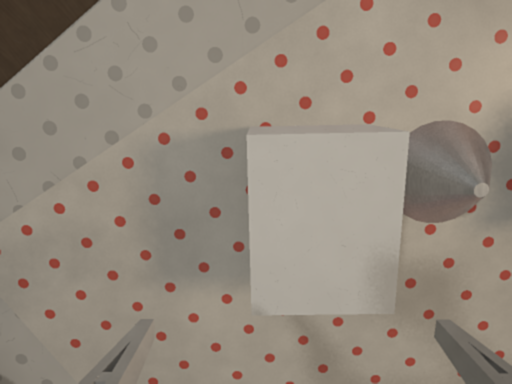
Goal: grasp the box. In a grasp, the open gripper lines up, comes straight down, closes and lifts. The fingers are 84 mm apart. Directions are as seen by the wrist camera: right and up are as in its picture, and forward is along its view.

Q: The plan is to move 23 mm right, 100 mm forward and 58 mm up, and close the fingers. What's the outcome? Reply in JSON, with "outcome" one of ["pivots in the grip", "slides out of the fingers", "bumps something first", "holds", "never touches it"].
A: {"outcome": "holds"}
